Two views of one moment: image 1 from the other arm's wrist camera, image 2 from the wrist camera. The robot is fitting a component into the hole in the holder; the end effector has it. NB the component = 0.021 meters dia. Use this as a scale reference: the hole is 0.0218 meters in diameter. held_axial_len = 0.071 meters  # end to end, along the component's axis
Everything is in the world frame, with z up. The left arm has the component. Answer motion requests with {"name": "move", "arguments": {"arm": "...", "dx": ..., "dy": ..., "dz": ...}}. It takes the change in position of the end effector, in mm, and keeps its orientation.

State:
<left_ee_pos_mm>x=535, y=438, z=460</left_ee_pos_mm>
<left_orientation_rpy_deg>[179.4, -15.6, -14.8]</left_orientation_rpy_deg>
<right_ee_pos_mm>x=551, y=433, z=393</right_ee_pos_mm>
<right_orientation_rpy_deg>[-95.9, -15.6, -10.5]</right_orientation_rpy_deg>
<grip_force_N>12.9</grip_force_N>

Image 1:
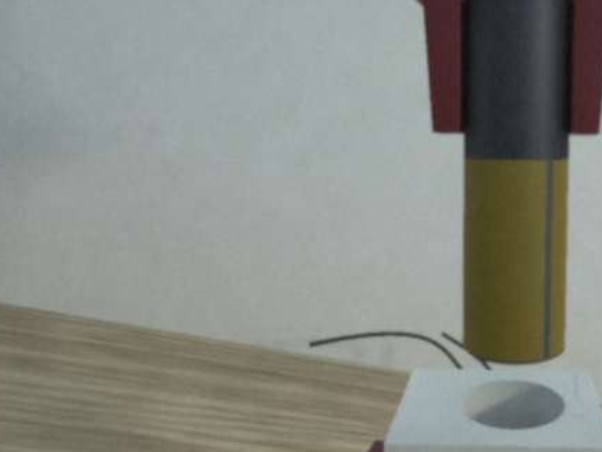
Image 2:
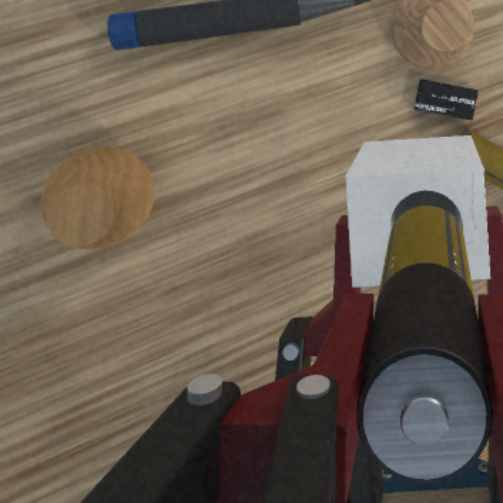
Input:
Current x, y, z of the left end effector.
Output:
x=535, y=438, z=460
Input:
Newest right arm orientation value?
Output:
[-95.9, -15.6, -10.5]
